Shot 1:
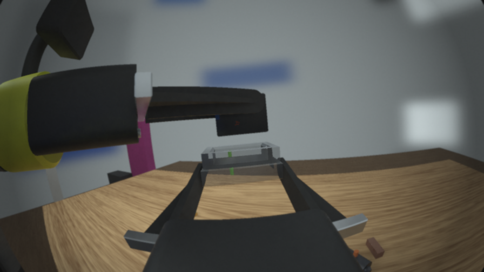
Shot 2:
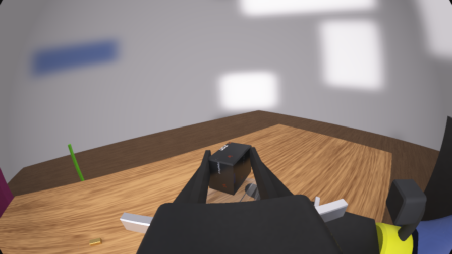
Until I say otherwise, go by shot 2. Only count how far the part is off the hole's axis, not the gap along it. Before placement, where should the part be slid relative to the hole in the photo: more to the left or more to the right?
It should be slid more to the left.

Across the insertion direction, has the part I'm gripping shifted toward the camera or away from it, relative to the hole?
It has shifted away from the camera.

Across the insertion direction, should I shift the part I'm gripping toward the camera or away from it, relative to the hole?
I should shift it toward the camera.

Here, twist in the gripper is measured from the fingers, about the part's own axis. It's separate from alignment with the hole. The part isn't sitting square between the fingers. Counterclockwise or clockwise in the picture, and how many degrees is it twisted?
Clockwise, 28°

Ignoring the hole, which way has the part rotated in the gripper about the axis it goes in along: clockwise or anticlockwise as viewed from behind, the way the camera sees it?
clockwise
